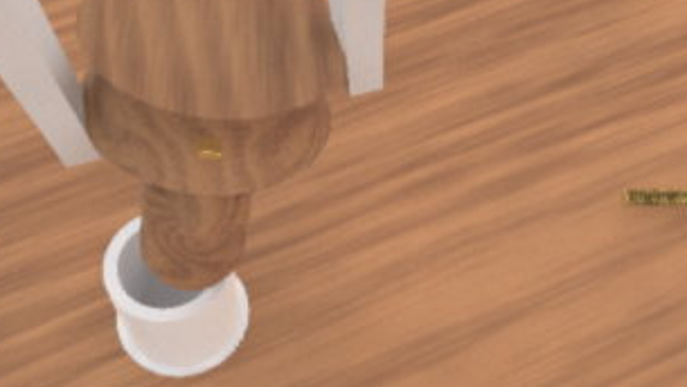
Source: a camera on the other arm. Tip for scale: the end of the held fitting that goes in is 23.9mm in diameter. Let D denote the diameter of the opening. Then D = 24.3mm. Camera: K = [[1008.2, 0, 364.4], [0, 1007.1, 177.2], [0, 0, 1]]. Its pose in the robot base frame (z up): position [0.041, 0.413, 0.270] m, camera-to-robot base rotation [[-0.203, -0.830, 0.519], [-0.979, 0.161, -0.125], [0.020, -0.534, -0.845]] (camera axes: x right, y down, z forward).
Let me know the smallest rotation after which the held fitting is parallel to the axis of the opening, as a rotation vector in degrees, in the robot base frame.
[-12, -11, 0]
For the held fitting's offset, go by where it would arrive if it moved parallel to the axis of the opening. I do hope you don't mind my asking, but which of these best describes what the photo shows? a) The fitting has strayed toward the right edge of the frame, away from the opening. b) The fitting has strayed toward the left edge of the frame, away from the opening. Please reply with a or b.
a
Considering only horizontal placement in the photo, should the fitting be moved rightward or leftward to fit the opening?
It should be moved leftward.
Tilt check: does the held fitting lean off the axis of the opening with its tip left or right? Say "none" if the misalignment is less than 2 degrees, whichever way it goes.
left
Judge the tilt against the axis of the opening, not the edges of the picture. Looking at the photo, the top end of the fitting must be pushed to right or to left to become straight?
left
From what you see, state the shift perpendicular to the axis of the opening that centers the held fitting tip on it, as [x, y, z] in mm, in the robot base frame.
[4.4, 6.3, 0.0]
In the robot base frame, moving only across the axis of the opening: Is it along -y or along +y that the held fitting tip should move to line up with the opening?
+y
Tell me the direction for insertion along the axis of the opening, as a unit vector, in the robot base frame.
[0.00, 0.00, -1.00]
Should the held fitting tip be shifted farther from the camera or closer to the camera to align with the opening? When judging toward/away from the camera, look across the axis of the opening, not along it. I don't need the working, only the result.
farther
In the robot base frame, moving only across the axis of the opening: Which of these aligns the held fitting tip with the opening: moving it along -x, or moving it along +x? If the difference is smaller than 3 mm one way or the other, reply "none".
+x
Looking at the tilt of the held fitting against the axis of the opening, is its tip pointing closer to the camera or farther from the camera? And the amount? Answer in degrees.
closer, 9 degrees
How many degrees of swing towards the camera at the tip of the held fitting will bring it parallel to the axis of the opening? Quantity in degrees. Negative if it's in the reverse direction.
-9
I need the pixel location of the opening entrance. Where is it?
x=167, y=263
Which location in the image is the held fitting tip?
x=190, y=258
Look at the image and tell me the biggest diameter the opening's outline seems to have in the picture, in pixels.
102 px
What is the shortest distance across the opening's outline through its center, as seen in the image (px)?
87 px
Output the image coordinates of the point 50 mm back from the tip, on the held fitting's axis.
x=208, y=97
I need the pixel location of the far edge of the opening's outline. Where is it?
x=155, y=222
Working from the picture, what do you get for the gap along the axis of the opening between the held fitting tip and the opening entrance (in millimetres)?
8.3 mm
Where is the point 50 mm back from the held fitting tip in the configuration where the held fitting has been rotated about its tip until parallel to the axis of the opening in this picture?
x=157, y=137
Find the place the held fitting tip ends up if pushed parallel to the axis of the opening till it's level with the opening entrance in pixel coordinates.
x=195, y=274
